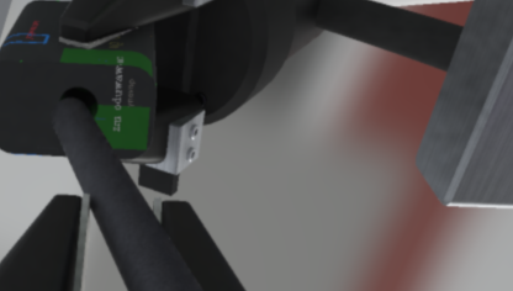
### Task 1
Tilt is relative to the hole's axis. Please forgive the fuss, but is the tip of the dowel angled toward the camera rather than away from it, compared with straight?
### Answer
No

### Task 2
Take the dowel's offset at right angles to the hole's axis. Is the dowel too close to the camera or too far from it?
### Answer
Too close

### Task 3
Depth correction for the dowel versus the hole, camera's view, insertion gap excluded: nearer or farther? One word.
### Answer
farther

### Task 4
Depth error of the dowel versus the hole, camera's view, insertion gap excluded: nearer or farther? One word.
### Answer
nearer

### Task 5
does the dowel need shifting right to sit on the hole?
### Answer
yes

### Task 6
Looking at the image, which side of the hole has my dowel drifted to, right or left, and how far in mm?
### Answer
Left, 1.4 mm

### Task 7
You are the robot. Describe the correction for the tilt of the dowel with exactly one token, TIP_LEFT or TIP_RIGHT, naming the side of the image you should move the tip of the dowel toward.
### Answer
TIP_RIGHT
